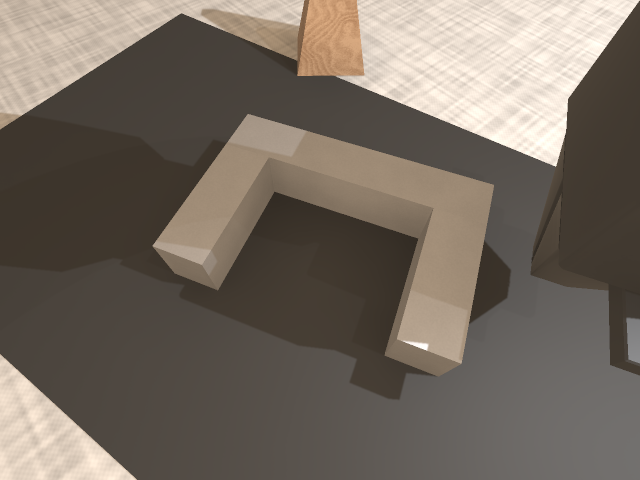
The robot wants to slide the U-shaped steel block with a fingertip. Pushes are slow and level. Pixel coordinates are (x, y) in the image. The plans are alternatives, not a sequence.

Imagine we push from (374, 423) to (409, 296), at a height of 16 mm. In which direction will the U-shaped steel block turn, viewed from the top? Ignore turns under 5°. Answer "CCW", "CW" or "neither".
CCW

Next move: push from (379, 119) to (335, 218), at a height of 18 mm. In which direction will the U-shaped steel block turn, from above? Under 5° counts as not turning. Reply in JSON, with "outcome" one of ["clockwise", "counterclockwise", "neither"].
{"outcome": "neither"}

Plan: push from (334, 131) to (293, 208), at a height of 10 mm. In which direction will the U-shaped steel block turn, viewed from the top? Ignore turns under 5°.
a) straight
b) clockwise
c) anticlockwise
c

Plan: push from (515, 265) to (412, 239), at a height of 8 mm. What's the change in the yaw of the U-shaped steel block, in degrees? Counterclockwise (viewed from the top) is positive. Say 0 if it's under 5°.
0

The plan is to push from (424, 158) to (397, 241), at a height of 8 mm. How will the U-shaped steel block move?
It slides, and turns clockwise by about 25° (seen from above).

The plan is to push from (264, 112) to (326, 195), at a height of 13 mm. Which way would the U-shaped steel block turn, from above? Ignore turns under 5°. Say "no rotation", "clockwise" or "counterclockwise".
counterclockwise

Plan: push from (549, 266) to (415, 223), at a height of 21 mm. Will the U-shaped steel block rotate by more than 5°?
No

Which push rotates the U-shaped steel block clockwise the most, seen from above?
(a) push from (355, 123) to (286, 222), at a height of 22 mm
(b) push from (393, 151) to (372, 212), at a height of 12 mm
(b)

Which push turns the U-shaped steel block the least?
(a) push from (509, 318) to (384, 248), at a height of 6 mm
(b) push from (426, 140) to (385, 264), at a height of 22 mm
(a)

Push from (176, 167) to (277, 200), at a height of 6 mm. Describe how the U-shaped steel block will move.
It slides along with almost no turn.
